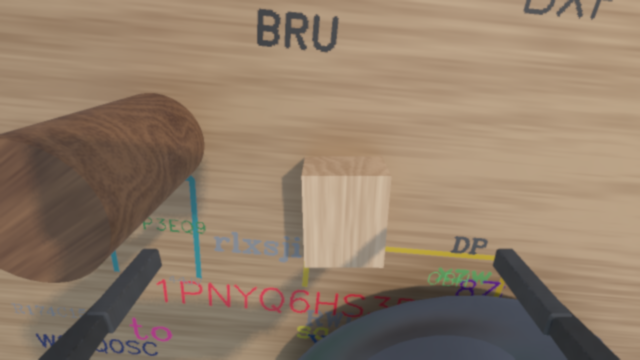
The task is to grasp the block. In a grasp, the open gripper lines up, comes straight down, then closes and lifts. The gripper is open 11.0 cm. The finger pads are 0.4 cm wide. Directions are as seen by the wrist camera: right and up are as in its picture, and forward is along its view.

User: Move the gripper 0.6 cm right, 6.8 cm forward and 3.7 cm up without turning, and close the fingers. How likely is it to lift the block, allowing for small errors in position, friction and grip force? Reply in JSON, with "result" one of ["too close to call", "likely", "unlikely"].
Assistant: {"result": "unlikely"}

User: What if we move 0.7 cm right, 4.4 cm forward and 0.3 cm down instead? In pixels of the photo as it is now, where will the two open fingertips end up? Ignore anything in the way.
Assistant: (221, 241) and (457, 241)

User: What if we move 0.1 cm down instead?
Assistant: (161, 261) and (493, 261)
